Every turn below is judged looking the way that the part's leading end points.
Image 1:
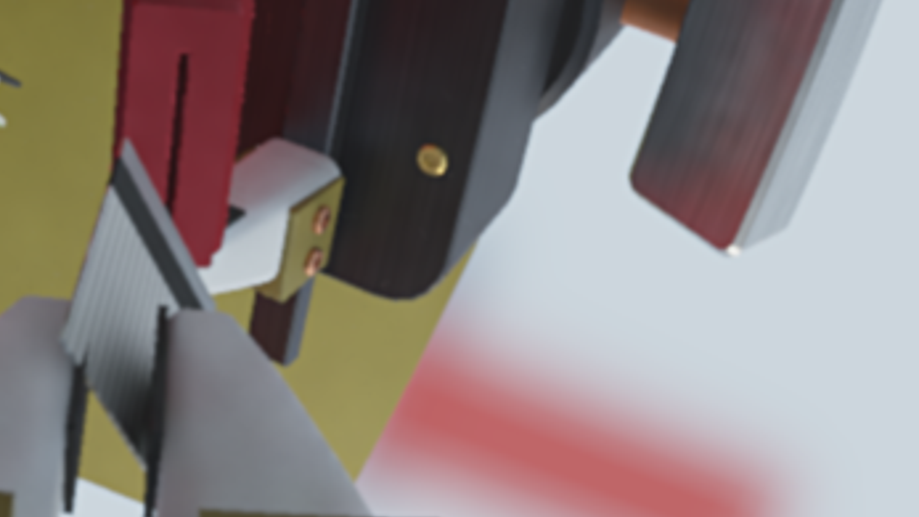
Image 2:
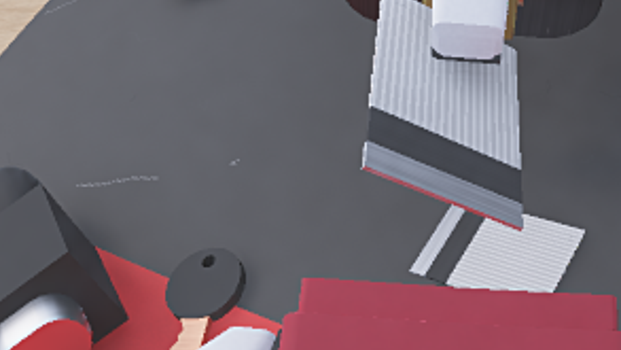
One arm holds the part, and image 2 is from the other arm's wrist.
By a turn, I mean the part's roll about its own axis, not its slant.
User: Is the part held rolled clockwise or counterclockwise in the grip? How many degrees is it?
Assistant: 29.9° counterclockwise
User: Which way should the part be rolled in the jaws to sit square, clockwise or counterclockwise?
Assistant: Clockwise
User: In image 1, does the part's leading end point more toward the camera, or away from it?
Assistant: Away
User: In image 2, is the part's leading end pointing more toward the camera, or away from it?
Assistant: Toward
